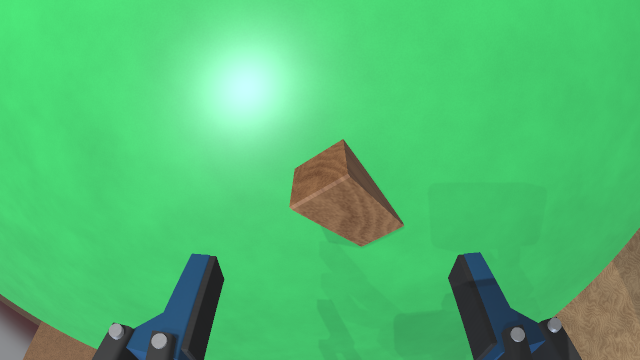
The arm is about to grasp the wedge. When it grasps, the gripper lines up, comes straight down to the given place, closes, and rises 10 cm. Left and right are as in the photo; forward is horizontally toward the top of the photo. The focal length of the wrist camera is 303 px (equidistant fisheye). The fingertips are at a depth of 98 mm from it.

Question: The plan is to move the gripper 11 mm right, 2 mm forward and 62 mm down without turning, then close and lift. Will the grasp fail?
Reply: Yes

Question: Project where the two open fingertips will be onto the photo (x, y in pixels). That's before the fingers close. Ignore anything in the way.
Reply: (273, 167) and (433, 168)

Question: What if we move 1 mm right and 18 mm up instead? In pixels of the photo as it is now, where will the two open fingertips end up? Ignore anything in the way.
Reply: (211, 311) and (469, 307)

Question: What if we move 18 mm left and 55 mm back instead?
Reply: (212, 334) and (380, 340)

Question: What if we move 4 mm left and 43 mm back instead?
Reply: (234, 326) and (414, 326)

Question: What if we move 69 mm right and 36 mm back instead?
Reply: (400, 320) and (545, 298)

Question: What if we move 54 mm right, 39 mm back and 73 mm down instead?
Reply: (354, 217) and (475, 214)

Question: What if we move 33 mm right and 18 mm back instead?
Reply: (317, 301) and (506, 286)

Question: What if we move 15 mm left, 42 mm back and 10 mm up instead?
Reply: (206, 341) and (393, 347)

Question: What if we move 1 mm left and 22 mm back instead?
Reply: (230, 301) and (433, 300)
